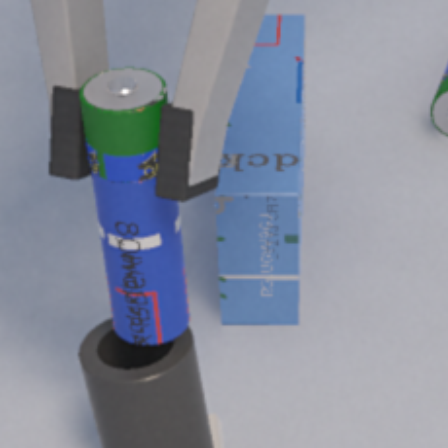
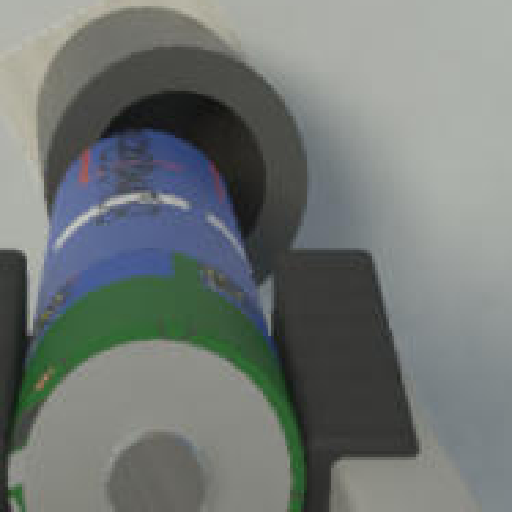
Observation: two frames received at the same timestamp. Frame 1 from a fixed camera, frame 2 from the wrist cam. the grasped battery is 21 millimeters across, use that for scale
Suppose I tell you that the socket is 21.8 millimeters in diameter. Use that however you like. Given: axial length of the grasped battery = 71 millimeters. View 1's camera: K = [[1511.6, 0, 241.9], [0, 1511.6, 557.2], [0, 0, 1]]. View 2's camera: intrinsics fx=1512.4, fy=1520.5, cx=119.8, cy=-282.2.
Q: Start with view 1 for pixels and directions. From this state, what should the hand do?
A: Tilt the grasped battery's back end 4° left and 2° away from the camera, pivoting on its tip. Move the grasped battery 5.7 mm left. Then guide it straight in.
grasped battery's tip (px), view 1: (151, 321)
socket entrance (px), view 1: (135, 344)
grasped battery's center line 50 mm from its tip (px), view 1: (131, 161)
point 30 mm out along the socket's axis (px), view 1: (115, 253)
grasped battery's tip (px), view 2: (142, 221)
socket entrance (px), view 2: (177, 182)
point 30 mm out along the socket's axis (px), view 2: (210, 249)
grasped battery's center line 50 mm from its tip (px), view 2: (151, 376)
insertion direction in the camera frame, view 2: [-0.08, 0.08, 0.99]
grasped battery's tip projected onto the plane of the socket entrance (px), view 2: (137, 207)
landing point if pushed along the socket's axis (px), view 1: (155, 340)
